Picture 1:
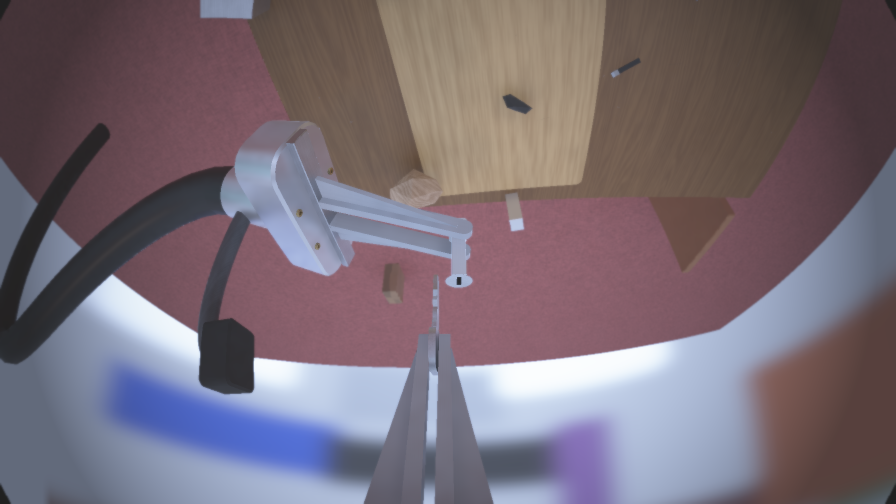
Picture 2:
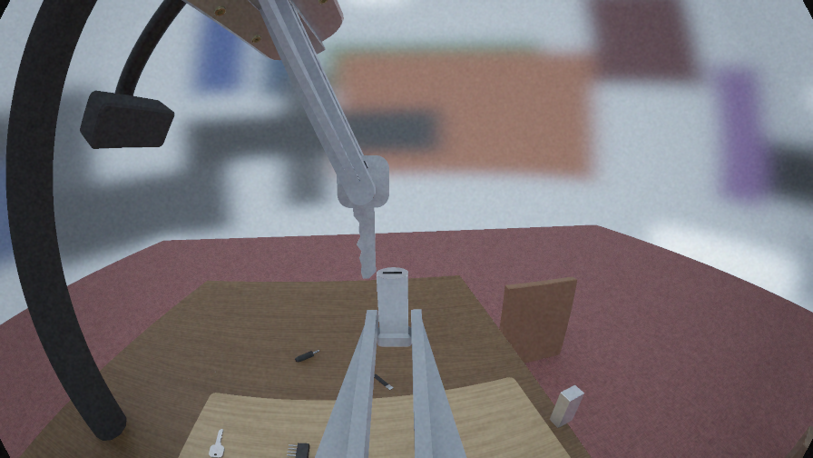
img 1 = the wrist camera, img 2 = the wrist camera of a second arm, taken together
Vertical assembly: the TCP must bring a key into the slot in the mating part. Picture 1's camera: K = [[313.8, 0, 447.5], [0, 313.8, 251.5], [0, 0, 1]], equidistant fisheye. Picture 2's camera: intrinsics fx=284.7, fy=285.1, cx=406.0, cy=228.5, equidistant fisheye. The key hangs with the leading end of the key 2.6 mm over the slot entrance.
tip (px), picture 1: (435, 275)
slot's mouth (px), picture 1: (459, 281)
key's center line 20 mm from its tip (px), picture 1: (435, 313)
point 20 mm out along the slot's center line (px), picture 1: (459, 316)
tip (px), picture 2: (366, 277)
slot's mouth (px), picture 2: (392, 272)
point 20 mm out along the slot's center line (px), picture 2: (391, 229)
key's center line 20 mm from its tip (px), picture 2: (364, 229)
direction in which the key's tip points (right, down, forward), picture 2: [0.00, 0.98, 0.22]
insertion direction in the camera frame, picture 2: [0.01, 0.98, 0.22]
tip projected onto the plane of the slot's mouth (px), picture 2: (366, 283)
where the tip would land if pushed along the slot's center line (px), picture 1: (436, 271)
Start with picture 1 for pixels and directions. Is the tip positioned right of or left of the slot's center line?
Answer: left
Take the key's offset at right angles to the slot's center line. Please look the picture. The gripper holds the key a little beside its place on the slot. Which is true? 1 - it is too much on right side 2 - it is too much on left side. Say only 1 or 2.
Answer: 2
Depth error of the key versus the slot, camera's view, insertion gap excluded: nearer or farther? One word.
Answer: nearer
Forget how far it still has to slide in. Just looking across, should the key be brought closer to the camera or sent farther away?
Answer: farther away
